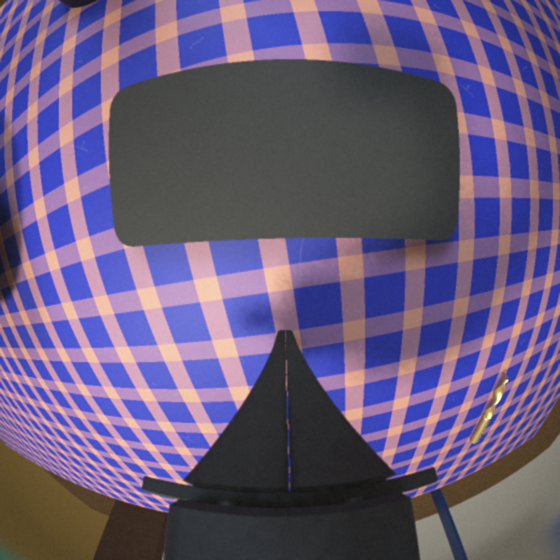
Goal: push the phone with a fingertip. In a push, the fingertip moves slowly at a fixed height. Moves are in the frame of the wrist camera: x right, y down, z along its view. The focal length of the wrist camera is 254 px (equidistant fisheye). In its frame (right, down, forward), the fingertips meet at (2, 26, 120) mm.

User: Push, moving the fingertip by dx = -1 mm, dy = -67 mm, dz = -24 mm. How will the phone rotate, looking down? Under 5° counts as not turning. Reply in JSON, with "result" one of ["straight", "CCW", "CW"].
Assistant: {"result": "straight"}
